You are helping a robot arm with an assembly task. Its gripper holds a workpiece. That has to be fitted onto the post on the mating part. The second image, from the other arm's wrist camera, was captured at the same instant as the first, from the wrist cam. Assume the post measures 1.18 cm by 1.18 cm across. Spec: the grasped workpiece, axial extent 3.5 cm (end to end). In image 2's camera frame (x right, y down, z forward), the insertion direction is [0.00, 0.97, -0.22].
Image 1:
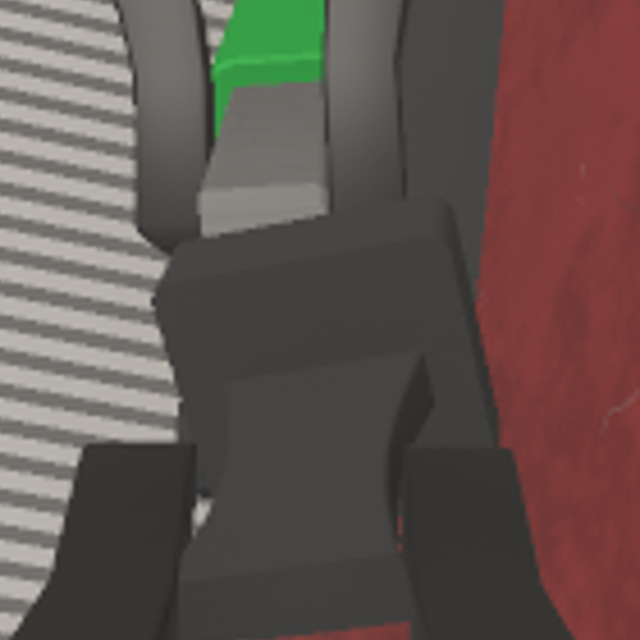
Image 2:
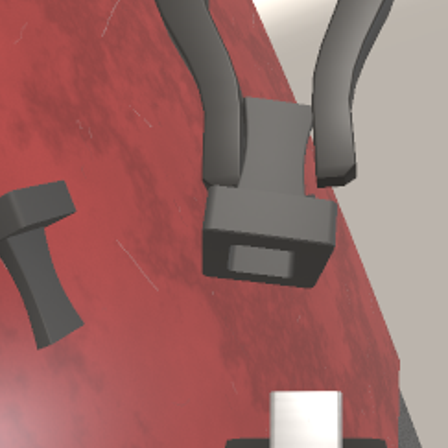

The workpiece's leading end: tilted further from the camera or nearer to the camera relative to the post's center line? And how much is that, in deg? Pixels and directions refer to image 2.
Nearer, 1°
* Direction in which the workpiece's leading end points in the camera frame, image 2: [-0.07, 0.97, -0.24]
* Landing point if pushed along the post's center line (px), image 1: [345, 232]
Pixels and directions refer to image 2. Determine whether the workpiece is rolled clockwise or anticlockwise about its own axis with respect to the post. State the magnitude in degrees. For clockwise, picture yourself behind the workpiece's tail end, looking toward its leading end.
Anticlockwise, 9°
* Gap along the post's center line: 25 mm
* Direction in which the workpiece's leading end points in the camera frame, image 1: [0.16, -0.39, 0.91]
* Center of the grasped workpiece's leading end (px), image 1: [339, 344]
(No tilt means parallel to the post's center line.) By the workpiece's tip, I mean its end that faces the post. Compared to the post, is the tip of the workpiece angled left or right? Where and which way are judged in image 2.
Left.
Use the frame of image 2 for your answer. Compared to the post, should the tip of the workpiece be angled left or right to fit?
Right.
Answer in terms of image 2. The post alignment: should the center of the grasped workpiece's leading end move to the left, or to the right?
Right
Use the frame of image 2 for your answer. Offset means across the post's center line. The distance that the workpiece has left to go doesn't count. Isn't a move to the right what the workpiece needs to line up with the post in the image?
Yes
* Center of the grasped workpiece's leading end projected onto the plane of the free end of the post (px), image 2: [260, 396]
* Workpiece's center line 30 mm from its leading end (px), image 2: [277, 127]
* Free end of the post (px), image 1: [264, 244]
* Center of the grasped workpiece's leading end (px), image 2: [263, 262]
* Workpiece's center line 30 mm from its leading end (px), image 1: [294, 558]
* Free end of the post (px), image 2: [306, 397]
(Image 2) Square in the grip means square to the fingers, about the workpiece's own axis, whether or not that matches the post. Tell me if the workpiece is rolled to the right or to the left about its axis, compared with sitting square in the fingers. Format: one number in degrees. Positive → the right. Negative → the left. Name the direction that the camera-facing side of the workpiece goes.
15
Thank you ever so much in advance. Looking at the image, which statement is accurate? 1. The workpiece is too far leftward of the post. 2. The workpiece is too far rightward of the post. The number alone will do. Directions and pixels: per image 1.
2
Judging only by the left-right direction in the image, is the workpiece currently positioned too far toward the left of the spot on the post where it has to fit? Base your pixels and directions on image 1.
No
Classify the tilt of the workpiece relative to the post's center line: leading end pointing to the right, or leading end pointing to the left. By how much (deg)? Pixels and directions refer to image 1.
Right, 4°
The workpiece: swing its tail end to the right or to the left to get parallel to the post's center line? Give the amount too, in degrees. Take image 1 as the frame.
Right, 4°
